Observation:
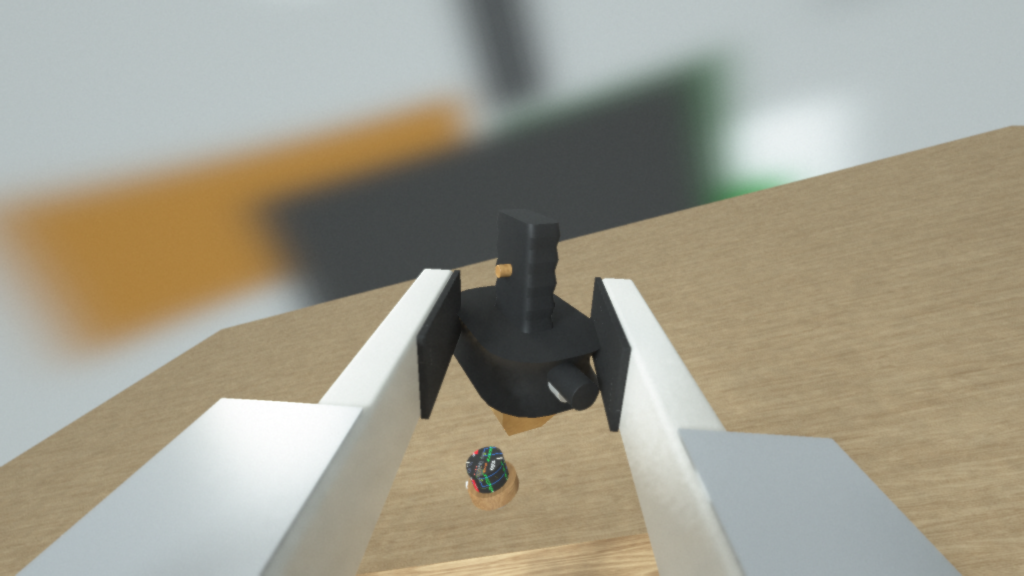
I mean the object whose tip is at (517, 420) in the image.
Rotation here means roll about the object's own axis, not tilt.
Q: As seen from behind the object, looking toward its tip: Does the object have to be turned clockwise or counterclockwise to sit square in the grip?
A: clockwise
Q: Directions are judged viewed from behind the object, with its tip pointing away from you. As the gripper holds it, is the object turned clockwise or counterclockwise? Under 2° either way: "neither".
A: counterclockwise
